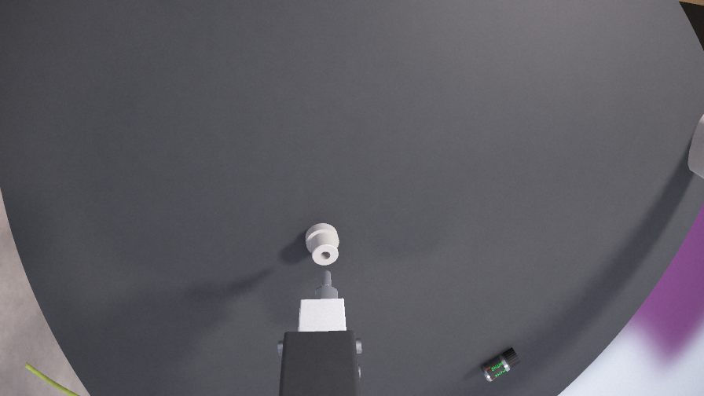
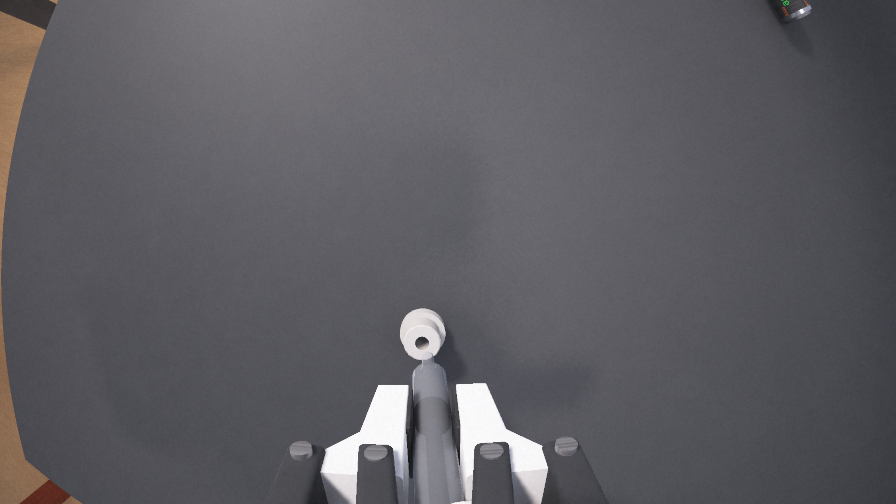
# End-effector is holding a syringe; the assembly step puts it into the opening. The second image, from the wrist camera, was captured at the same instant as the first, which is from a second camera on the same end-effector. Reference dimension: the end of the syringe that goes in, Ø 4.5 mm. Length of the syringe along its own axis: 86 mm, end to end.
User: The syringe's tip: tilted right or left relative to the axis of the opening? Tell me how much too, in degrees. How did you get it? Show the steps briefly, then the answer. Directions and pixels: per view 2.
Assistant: Tip at (427, 356)
50 mm back along its center line: (436, 462)
If it were straight, that would be at (427, 437)
The difference has a component of 9.8 px right
At about 4.6 px/mm, that's 9.8 / 4.6 = 2.1 mm
Its back end leans asin(2.1 / 50) = 2° that way, so its tip points left
So: Left, 2 deg
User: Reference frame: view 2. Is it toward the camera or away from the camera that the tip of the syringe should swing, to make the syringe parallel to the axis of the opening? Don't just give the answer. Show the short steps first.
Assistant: If it were straight, the syringe would be seen about 21° from end-on
It's seen about 29° from end-on
Its back end leans 29 - 21 = 8° away from the camera, so its tip points toward the camera
So: Away
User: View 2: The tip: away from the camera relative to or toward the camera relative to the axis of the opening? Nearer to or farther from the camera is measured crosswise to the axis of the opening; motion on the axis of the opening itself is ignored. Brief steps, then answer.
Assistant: View 2: tip at (427, 356), opening at (422, 343)
View 1: tip at (326, 273), opening at (325, 255)
Let g be the gap along the axis, d the offset away from view 2's camera, and s the offset to the right in view 2
s ≈ 2.0 mm
In view 2 it looks 4.2 mm out along the axis: 0.33 g + 0.94 d - 0.02 s = 4.2
In view 1 it looks 8.3 mm out along the axis: 0.64 g - 0.12 d + 0.76 s = 8.3
Solving: g = 10.7 mm, d = 0.7 mm
So: Away
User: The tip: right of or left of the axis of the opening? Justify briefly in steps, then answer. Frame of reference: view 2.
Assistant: Tip at (427, 356), opening at (422, 343)
Gap along the axis ≈ 10.8 mm
Pushed straight in, it lands at (427, 345)
Its miss has a component of 5.8 px right
Scale that way ≈ 2.83 px/mm
Offset = 5.8 / 2.83 = 2.0 mm
So: Right
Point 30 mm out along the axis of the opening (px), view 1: (334, 299)
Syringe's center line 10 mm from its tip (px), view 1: (326, 288)
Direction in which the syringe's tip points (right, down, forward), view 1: [-0.05, -0.51, 0.86]
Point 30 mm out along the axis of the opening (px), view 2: (420, 377)
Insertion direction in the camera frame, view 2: [-0.04, -0.11, 0.99]
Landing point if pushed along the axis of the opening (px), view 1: (323, 258)
